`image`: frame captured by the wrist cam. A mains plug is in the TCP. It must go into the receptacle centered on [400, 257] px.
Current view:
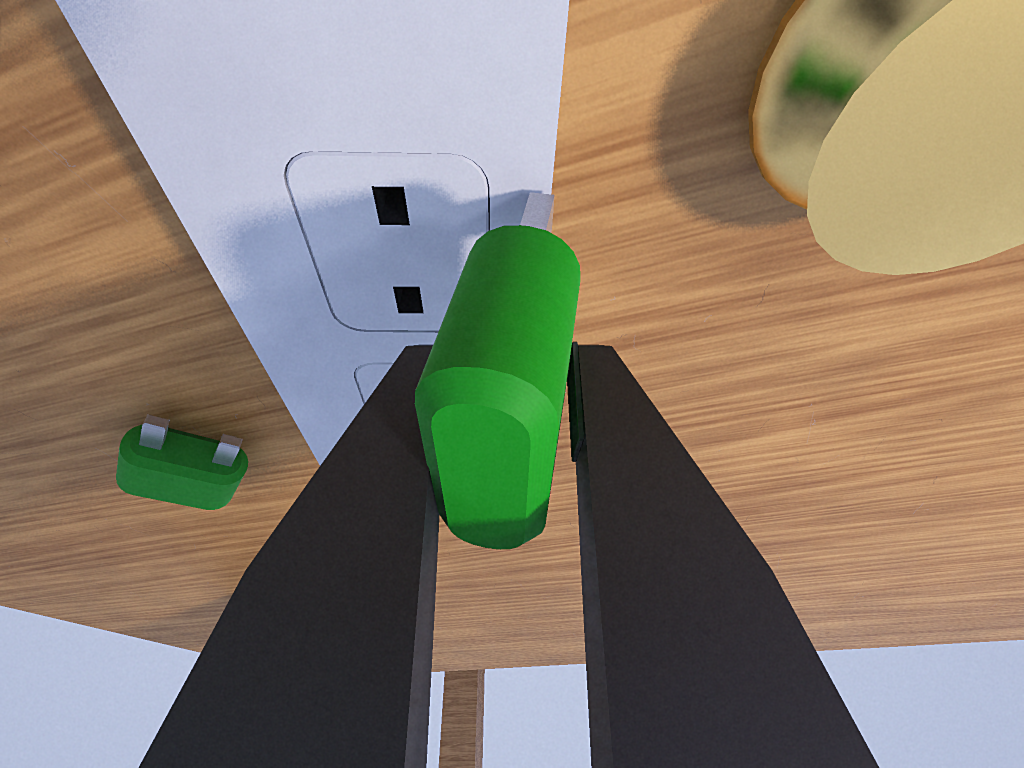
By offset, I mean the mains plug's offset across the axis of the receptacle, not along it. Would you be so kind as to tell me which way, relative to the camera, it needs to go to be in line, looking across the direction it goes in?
Away from the camera
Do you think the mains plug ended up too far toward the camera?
Yes
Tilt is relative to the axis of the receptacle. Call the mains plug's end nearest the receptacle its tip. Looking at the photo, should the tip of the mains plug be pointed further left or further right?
It should be pointed further left.
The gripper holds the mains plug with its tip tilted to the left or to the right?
The tip is tilted to the right.
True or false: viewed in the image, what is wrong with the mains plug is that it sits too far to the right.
True
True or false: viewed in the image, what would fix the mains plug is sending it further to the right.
False
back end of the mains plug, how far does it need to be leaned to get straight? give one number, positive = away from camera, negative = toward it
+3°
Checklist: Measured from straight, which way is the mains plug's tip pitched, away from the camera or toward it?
The tip is pitched 3° away from the camera.
